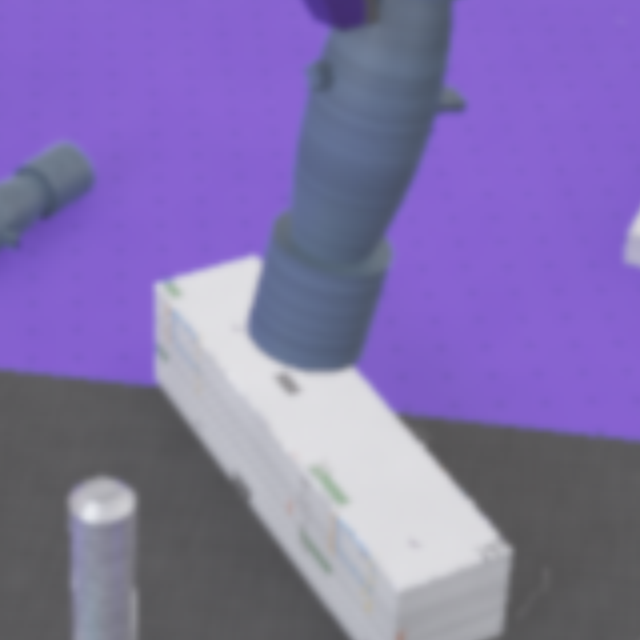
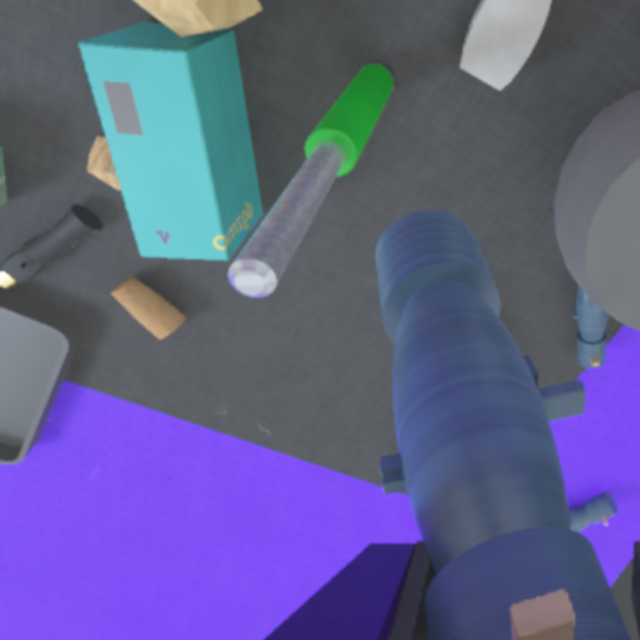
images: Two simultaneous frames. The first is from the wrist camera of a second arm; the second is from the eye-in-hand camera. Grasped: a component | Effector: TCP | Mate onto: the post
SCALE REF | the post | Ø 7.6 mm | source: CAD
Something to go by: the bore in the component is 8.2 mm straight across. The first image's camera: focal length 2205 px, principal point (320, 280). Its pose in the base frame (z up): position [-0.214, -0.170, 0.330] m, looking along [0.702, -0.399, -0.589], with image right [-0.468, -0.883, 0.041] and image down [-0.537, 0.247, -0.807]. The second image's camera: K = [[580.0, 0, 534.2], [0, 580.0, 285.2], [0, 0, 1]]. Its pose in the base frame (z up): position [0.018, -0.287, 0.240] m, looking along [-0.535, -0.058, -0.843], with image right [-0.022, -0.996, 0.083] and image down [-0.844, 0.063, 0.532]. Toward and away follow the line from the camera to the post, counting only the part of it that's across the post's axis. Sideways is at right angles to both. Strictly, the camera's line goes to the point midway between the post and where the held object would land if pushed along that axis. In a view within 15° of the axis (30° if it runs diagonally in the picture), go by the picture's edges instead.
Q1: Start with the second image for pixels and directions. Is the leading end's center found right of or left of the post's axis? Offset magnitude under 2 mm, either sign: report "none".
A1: Right
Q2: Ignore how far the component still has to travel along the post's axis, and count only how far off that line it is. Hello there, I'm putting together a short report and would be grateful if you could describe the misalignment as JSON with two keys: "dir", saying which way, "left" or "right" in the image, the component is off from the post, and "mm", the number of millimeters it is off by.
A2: {"dir": "right", "mm": 23.0}
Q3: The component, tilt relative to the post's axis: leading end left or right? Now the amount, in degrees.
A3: Left, 11°
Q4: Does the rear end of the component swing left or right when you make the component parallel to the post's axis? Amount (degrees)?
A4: Left, 11°
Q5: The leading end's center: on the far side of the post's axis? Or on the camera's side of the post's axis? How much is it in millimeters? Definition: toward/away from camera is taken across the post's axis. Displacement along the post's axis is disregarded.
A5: Camera's side, 21.5 mm
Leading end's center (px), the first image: (304, 338)
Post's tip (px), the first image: (101, 491)
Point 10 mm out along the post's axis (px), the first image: (100, 426)
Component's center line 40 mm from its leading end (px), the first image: (385, 59)
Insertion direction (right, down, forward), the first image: [-0.04, 0.81, 0.59]
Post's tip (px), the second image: (249, 283)
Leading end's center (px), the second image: (428, 254)
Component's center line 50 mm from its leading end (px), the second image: (508, 564)
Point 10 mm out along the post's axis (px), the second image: (227, 318)
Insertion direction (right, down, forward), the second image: [-0.08, -0.53, 0.84]
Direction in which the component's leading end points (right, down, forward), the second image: [-0.28, -0.55, 0.79]
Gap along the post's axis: 7.6 mm
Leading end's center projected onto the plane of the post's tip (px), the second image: (431, 231)
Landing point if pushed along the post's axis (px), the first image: (302, 386)
